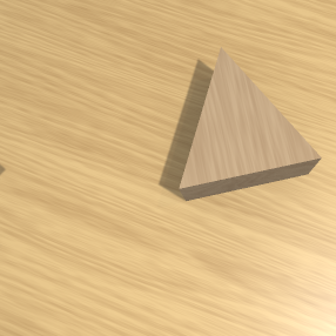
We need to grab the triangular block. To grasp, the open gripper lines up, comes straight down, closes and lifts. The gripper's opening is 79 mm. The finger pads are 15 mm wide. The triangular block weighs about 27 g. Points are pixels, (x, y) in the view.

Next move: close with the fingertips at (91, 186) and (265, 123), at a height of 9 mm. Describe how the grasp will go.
A finger hits the triangular block on the way in.
